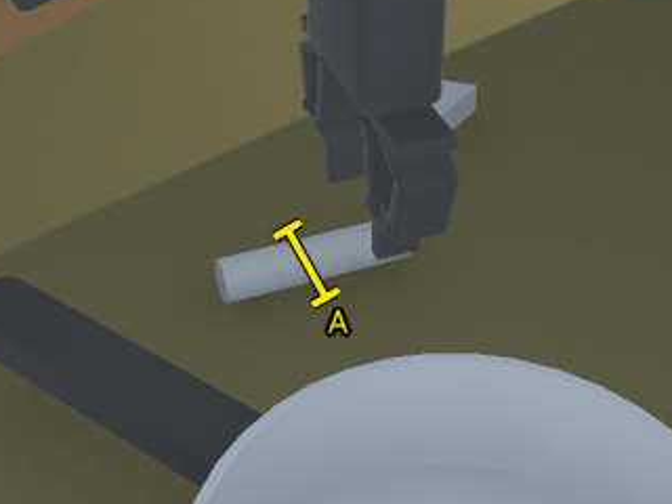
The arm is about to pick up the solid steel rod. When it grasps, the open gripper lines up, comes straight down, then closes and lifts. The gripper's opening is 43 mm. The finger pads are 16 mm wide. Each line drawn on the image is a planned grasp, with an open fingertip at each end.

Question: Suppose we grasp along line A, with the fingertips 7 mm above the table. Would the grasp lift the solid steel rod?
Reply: Yes.
